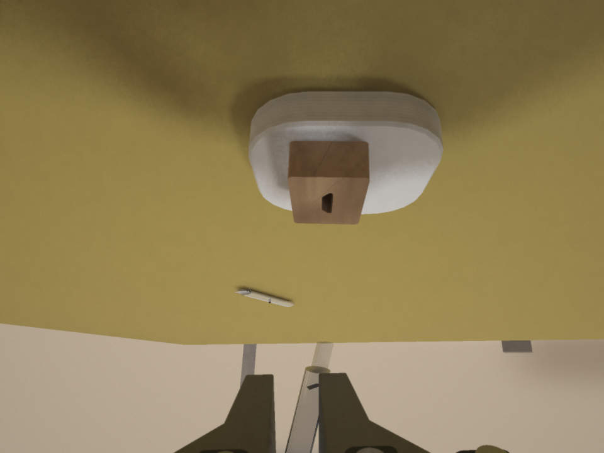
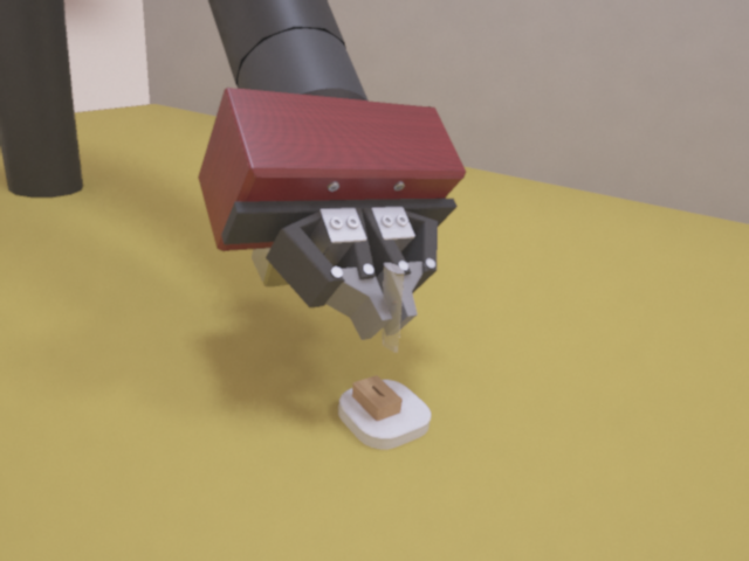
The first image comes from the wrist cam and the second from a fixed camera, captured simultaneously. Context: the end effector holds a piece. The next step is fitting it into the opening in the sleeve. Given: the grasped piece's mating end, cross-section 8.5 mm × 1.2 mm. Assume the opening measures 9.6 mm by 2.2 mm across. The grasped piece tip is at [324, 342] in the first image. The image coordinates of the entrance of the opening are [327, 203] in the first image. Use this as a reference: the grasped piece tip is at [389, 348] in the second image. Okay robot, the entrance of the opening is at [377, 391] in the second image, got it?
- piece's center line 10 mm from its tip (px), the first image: [311, 396]
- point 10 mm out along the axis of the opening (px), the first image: [326, 250]
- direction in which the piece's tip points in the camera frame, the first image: [0.25, -0.95, 0.17]
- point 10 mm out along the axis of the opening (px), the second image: [379, 374]
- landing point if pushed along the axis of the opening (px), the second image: [382, 396]
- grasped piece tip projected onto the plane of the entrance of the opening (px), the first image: [326, 212]
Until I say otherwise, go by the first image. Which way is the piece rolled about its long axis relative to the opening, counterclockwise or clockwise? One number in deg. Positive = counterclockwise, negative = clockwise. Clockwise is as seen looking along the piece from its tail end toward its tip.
18
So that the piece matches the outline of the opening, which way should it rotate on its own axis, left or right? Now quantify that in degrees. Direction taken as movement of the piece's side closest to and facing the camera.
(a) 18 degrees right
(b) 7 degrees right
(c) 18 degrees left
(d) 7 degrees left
a
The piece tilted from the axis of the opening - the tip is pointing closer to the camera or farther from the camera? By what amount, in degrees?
10 degrees closer
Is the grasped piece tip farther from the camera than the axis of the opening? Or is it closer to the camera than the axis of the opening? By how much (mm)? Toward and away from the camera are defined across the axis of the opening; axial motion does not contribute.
4.5 mm farther
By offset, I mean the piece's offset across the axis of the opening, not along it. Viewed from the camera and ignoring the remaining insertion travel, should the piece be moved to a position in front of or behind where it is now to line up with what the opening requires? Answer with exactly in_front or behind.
in_front
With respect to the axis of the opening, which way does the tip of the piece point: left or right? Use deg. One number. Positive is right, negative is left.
13
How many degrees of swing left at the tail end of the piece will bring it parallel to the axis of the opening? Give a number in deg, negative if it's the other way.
-13
